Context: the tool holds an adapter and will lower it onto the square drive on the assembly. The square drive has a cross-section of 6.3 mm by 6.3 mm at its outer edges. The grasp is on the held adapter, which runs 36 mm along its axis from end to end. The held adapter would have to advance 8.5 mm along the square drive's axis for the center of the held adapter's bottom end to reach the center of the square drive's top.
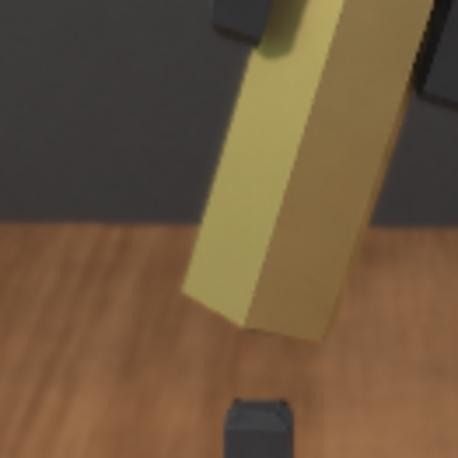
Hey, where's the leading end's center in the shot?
[259, 310]
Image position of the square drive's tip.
[258, 405]
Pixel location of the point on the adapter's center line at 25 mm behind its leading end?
[343, 39]
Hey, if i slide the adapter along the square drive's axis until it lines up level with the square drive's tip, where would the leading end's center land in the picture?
[259, 399]
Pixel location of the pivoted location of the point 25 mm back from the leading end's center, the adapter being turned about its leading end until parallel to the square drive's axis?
[260, 24]
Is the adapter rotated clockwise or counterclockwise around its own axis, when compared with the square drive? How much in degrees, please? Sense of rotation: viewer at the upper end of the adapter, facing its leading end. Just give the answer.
counterclockwise, 21.4°
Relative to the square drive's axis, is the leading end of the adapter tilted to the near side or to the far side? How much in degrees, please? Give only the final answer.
far side, 1.6°
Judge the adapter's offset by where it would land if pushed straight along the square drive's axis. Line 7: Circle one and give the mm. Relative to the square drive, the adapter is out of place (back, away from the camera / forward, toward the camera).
Back, away from the camera, 2 mm
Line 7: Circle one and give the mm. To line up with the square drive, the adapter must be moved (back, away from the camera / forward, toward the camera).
Forward, toward the camera, 2 mm
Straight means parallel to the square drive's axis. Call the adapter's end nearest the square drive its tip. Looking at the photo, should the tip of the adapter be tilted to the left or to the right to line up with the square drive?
To the right.
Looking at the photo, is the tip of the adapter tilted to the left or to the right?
To the left.
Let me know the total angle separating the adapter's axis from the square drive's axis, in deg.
17.0°
